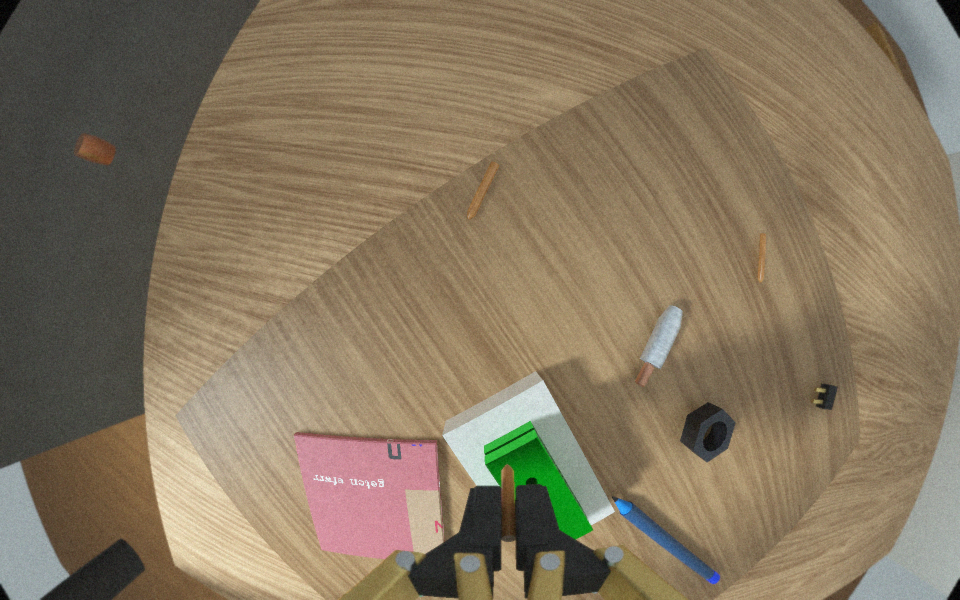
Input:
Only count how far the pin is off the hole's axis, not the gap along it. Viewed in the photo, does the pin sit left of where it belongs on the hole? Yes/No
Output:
Yes
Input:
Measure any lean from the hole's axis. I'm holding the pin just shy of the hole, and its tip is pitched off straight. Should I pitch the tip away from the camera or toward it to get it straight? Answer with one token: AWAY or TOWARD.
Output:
AWAY
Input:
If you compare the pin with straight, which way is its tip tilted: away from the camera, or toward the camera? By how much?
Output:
Toward the camera, 20 degrees
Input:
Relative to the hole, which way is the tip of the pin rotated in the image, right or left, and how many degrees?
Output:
Right, 8 degrees
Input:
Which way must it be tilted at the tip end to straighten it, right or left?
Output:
left
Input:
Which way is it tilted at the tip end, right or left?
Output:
right
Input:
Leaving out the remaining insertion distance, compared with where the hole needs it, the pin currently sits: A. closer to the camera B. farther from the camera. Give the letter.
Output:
A
